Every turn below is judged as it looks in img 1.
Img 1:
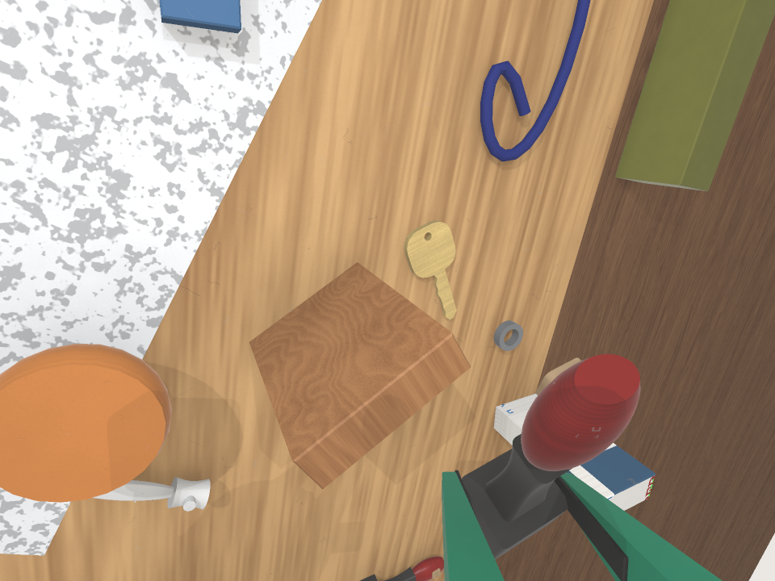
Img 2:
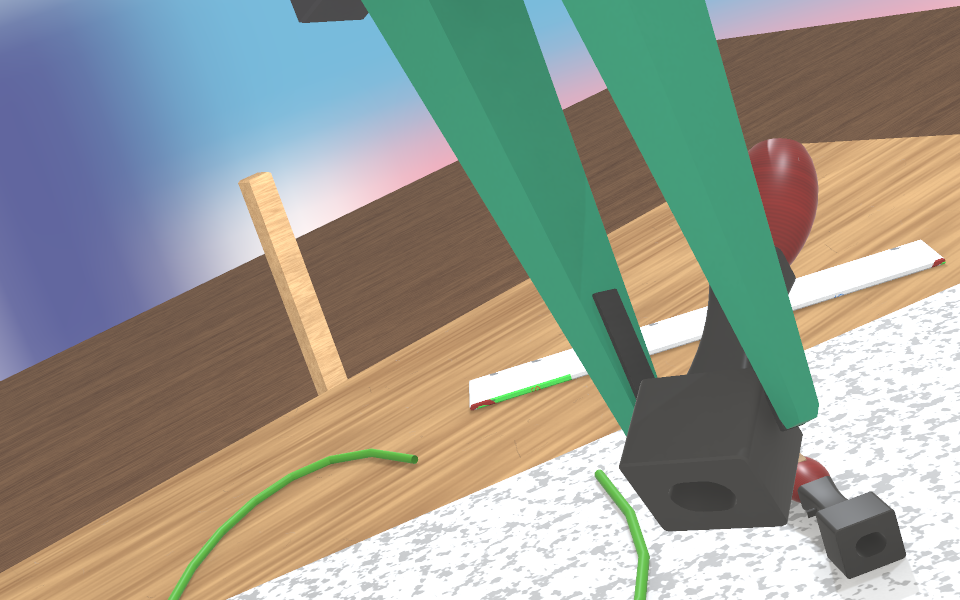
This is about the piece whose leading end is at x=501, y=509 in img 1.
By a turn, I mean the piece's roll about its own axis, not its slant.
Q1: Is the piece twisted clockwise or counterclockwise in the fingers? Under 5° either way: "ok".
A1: Counterclockwise
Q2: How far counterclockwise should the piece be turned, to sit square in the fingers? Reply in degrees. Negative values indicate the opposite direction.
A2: -28
